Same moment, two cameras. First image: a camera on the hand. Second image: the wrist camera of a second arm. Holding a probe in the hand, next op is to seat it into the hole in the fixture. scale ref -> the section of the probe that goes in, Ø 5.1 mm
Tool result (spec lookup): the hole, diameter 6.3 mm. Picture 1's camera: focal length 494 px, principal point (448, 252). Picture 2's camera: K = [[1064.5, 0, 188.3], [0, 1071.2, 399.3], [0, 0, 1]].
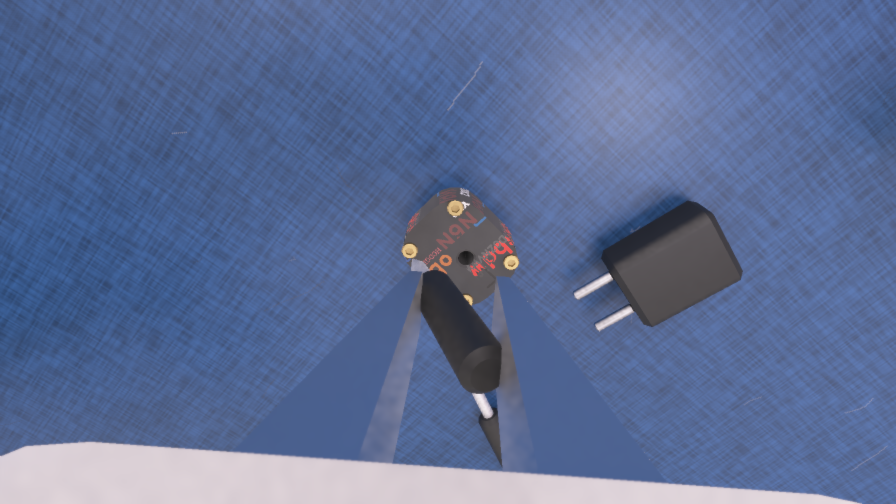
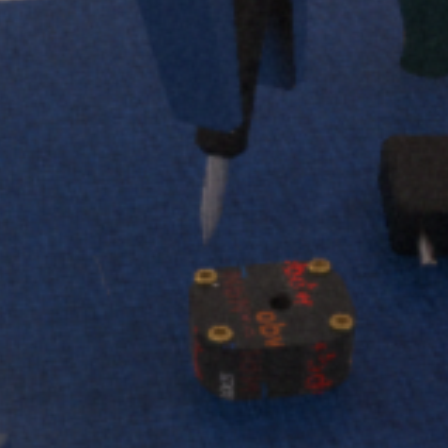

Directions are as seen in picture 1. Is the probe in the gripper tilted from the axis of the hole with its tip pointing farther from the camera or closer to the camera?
farther
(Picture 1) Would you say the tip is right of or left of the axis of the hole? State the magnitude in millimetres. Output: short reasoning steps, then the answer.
Tip at (413, 259), hole at (466, 259)
Gap along the axis ≈ 23.8 mm
Pushed straight in, it lands at (417, 234)
Its miss has a component of 49.7 px left
Scale that way ≈ 2.56 px/mm
Offset = 49.7 / 2.56 = 19.4 mm
Answer: 19.4 mm left
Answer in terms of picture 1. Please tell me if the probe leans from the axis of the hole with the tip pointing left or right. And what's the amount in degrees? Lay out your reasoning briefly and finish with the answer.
Tip at (413, 259)
50 mm back along its center line: (459, 330)
If it were straight, that would be at (399, 343)
The difference has a component of 59.5 px right
At about 3.99 px/mm, that's 59.5 / 3.99 = 14.9 mm
Its tail end leans asin(14.9 / 50) = 17° that way, so its tip points left
Answer: 17° left
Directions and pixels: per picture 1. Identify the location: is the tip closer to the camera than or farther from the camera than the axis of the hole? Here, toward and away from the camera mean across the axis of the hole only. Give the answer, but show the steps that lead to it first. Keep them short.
Picture 1: tip at (413, 259), hole at (466, 259)
Picture 2: tip at (206, 244), hole at (280, 300)
Let g be the gap along the axis, d the offset away from picture 1's camera, and s the offset to the right in picture 1
s ≈ -19.4 mm
In picture 1 it looks -1.0 mm out along the axis: 0.42 g + 0.9 d + 0.11 s = -1.0
In picture 2 it looks 12.6 mm out along the axis: 0.8 g - 0.33 d + 0.5 s = 12.6
Solving: g = 23.8 mm, d = -9.9 mm
Answer: closer
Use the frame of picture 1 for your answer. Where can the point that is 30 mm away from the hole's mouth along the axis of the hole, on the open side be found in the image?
(468, 295)
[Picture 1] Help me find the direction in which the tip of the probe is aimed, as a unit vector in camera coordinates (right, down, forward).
[-0.30, -0.34, 0.89]
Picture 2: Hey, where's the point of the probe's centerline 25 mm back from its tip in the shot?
(221, 142)
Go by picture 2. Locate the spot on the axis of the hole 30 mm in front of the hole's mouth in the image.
(286, 202)
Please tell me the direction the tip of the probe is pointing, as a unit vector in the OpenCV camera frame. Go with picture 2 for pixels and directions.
[-0.13, 0.89, 0.44]
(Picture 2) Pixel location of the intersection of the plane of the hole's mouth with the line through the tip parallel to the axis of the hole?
(206, 322)
